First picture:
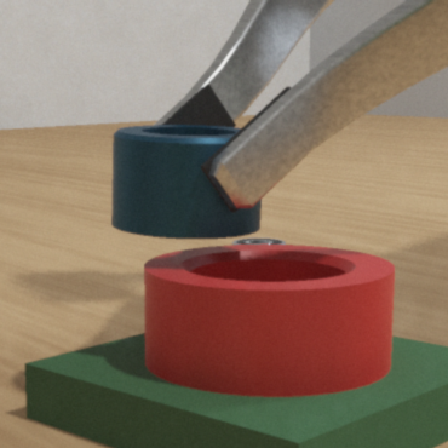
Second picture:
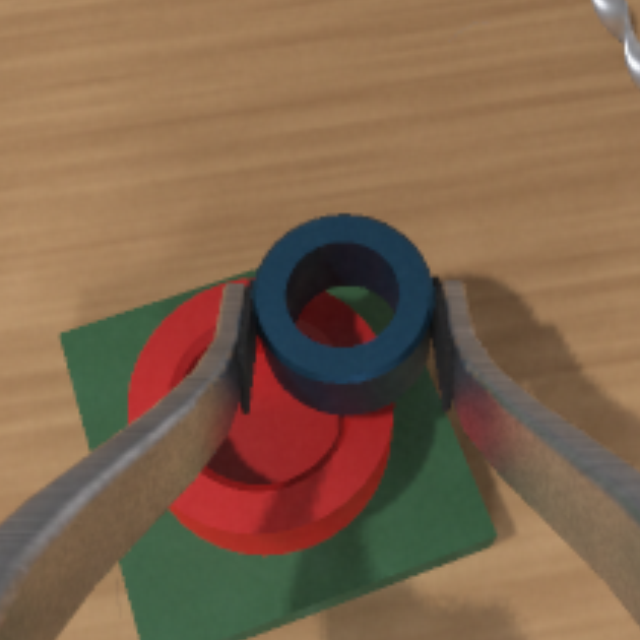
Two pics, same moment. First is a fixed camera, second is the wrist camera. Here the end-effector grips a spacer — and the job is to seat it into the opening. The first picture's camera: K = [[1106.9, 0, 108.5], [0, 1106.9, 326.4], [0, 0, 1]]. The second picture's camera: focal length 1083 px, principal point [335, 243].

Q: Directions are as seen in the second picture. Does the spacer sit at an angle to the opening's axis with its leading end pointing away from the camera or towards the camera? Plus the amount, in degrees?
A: Away, 0.9 degrees

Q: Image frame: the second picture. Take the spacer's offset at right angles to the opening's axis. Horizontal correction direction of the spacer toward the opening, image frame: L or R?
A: L

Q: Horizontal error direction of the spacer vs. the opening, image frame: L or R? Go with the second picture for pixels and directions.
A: R

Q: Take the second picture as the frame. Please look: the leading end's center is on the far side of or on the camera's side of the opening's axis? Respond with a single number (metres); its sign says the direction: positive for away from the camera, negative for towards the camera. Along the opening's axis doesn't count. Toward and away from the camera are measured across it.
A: 0.0075

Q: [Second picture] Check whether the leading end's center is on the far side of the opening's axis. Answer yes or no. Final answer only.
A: Yes

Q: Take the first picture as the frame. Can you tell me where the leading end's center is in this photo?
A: [185, 225]

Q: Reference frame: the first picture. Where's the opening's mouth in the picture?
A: [267, 264]

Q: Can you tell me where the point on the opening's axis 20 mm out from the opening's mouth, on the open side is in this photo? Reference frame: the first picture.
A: [269, 156]

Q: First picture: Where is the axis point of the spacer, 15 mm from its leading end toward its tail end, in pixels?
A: [188, 147]

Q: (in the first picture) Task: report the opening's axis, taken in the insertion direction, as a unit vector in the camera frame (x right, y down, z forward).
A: [0.02, 0.97, 0.24]

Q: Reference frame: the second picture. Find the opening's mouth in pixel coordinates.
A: [260, 398]

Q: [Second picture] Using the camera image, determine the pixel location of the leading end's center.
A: [347, 334]

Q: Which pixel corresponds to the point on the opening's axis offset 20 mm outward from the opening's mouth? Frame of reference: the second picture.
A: [251, 357]

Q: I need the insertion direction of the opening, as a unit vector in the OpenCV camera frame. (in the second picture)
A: [0.01, 0.44, 0.90]

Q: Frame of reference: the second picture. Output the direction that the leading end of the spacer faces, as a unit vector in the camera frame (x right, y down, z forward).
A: [0.05, 0.42, 0.90]

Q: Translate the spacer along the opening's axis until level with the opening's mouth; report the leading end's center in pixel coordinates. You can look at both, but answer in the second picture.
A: [347, 346]

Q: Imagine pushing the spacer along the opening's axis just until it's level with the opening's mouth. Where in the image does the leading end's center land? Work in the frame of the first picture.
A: [185, 256]

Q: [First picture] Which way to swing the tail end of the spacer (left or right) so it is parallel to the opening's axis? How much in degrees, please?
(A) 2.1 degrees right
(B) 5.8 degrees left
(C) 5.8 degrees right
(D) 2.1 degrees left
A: D

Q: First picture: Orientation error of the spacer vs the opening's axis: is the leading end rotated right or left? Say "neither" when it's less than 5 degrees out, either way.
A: neither

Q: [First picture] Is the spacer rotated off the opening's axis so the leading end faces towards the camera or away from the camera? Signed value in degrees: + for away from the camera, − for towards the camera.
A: 1.3
